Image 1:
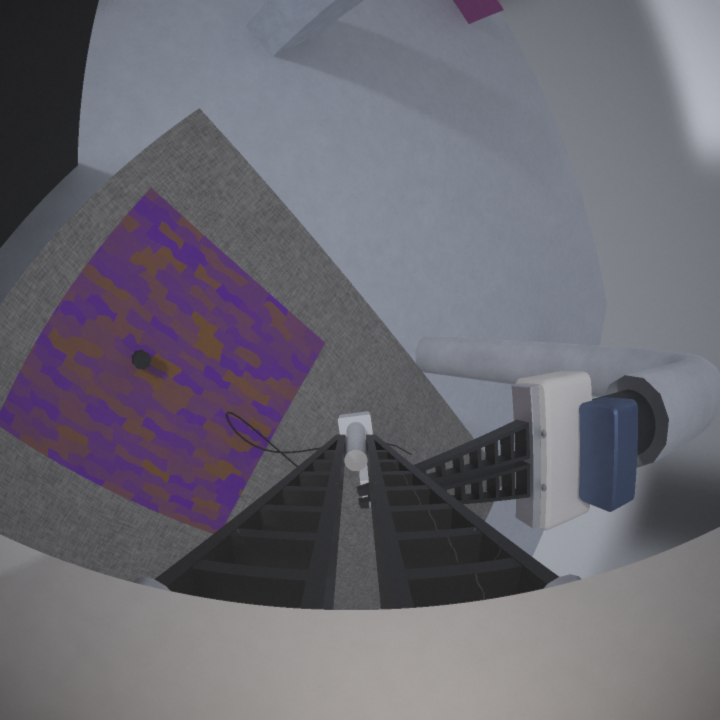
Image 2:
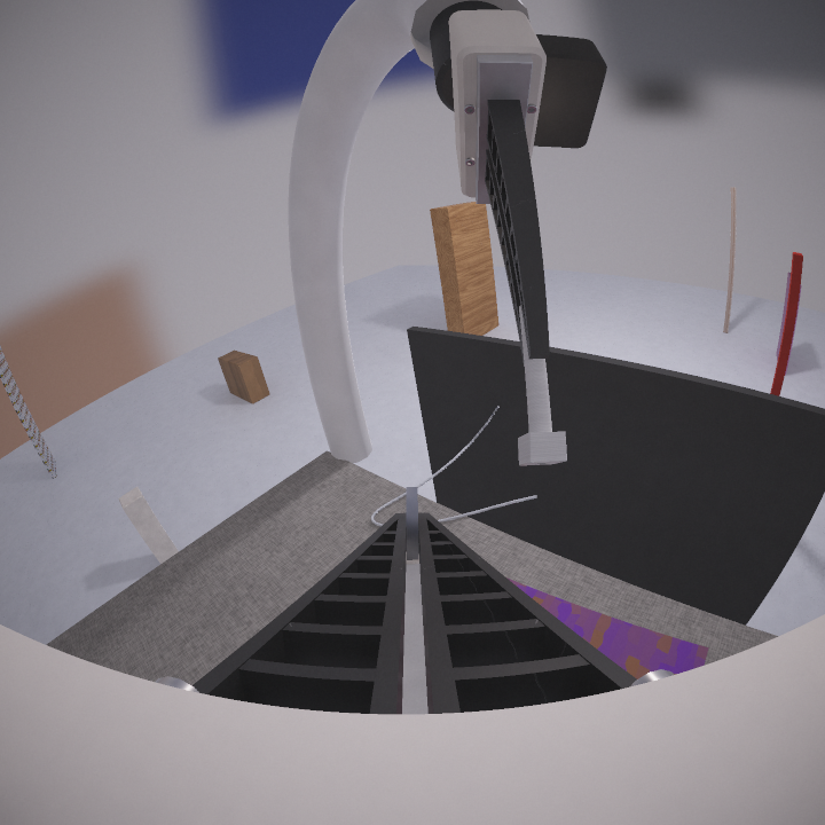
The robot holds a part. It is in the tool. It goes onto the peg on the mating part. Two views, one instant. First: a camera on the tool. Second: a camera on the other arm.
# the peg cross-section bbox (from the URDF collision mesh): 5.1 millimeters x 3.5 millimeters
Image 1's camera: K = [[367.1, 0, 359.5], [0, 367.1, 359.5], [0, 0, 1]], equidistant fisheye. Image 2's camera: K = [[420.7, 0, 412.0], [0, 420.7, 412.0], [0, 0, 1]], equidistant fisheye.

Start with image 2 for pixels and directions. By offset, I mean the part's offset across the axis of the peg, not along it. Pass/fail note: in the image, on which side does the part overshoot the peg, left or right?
Right

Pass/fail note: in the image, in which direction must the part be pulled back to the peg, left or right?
Left

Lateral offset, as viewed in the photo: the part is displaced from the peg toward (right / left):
Right

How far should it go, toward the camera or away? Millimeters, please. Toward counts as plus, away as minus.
+11 mm

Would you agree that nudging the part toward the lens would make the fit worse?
No
